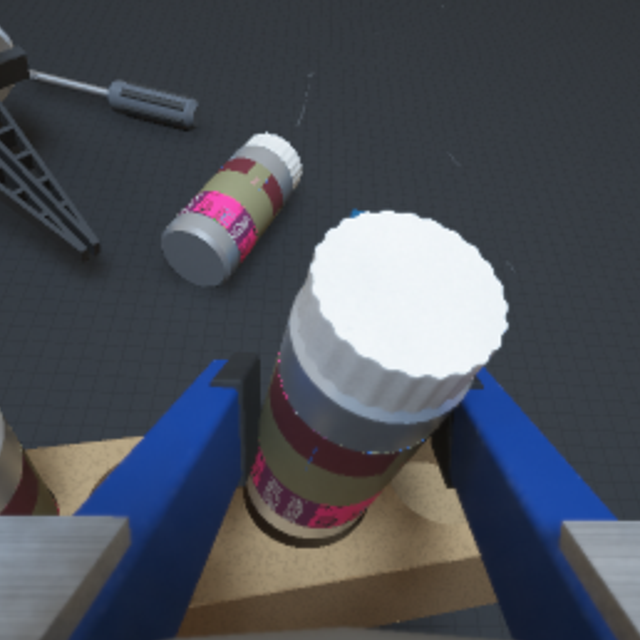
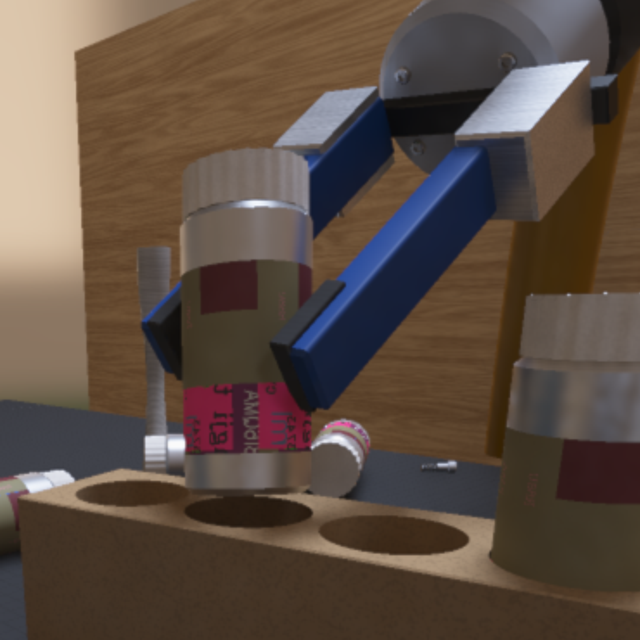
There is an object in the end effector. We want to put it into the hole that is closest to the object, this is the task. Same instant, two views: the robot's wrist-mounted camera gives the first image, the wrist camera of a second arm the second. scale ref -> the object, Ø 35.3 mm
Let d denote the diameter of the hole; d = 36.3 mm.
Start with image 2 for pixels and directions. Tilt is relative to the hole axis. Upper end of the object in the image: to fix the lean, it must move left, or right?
right
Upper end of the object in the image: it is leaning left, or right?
left
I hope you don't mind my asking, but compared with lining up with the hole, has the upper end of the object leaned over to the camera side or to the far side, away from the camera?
Far side
